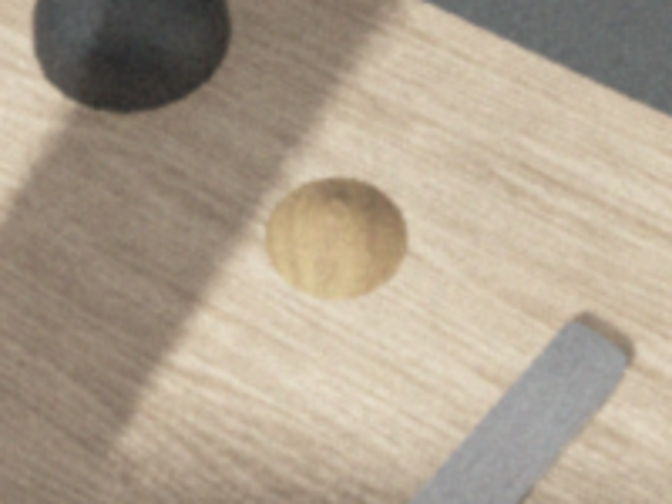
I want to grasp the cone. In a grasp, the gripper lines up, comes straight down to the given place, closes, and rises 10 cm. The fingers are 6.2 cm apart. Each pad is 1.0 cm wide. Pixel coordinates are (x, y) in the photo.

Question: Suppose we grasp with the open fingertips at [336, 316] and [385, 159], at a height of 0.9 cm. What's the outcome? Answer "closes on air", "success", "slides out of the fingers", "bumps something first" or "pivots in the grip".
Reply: slides out of the fingers
